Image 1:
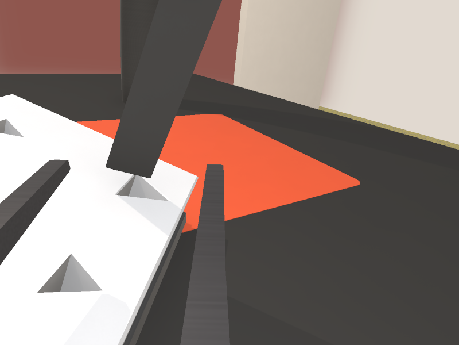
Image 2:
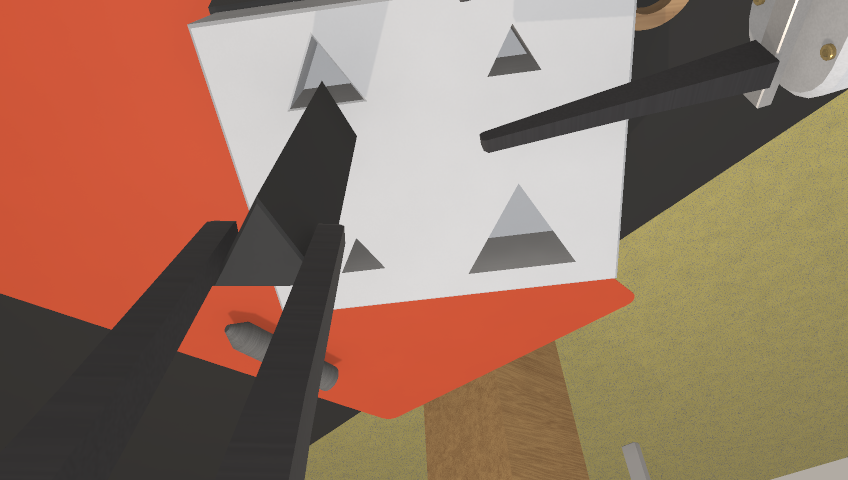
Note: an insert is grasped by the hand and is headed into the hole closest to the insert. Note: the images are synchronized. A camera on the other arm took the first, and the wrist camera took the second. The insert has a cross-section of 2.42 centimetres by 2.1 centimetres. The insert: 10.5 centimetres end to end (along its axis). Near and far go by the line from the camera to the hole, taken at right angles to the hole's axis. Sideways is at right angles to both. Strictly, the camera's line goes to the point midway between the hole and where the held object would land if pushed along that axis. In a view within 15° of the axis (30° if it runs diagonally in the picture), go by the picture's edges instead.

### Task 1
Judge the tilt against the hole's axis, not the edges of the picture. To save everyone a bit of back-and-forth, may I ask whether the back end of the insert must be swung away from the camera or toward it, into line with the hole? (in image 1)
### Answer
Away
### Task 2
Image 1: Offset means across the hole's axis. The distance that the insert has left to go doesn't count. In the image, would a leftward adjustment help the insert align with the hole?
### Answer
No
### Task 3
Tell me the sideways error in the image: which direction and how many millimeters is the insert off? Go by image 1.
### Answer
Left, 10.6 mm
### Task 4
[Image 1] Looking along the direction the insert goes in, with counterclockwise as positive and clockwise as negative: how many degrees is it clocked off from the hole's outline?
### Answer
-9°
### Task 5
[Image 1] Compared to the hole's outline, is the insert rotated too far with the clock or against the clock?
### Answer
with
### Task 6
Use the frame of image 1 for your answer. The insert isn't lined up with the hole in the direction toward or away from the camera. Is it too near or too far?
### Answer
Too far
